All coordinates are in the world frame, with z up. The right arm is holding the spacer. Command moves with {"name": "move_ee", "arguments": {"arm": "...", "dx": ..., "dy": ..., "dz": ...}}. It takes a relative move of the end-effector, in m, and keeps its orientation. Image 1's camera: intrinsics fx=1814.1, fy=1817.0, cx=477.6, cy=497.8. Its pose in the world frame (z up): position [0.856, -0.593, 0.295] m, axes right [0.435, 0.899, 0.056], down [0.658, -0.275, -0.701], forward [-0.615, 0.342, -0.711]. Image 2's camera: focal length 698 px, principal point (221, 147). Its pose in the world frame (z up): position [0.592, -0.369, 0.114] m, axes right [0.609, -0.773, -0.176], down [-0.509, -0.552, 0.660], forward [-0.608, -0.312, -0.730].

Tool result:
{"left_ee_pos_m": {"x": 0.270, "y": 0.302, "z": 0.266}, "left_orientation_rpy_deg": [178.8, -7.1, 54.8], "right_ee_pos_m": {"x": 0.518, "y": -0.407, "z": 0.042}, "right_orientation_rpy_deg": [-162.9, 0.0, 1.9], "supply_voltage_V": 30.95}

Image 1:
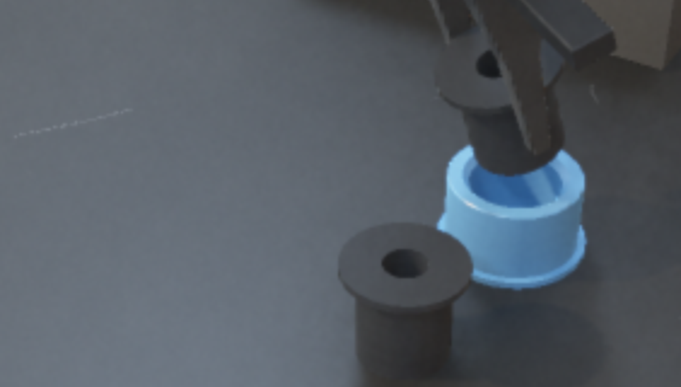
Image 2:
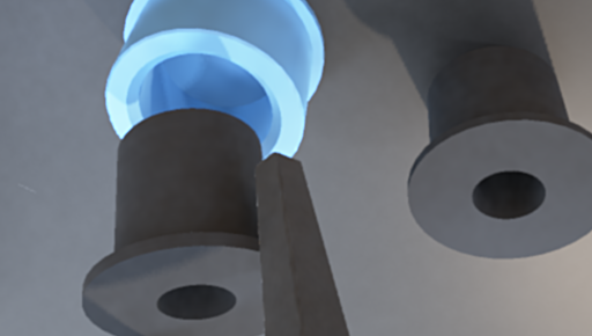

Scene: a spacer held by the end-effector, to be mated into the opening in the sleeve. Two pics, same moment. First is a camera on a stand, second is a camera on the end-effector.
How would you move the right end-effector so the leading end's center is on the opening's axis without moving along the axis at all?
{"name": "move_ee", "arguments": {"arm": "right", "dx": 0.000, "dy": 0.000, "dz": 0.000}}
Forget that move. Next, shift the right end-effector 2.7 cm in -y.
{"name": "move_ee", "arguments": {"arm": "right", "dx": 0.000, "dy": -0.027, "dz": 0.000}}
